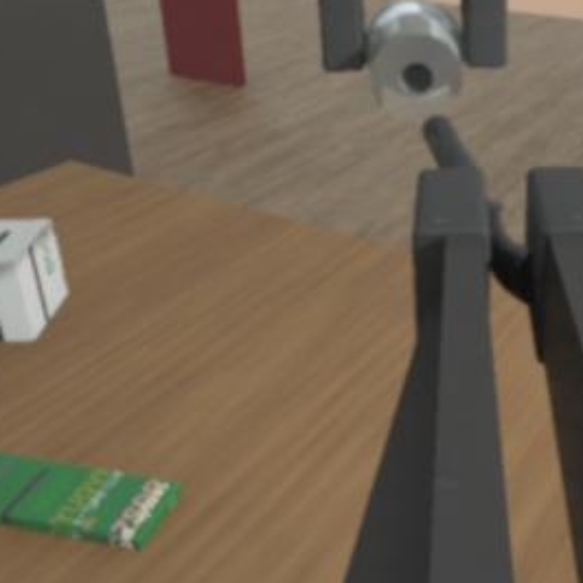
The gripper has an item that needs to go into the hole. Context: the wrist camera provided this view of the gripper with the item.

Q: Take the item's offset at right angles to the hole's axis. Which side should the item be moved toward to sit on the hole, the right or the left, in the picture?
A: left
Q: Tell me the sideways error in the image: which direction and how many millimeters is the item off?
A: Right, 3 mm
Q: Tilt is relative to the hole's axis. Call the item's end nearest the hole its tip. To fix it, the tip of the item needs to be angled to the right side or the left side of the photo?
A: It needs to be angled to the right side.
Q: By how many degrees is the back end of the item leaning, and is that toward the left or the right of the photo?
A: 8°, toward the right.
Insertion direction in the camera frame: [-0.07, -0.50, 0.87]
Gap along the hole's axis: 0.021 m
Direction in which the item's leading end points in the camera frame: [-0.20, -0.41, 0.89]
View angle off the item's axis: 20°
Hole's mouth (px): (416, 79)
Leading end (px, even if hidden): (437, 129)
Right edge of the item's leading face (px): (449, 127)
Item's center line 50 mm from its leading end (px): (504, 247)
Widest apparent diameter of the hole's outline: 32 px
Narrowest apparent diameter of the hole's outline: 31 px
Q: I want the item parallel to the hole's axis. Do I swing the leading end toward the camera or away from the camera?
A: Toward
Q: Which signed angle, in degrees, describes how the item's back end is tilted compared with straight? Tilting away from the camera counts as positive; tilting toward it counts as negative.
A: -4°
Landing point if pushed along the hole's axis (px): (432, 88)
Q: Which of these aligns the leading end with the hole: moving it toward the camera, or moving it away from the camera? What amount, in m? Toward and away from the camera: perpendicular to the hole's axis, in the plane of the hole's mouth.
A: Toward, 0.002 m
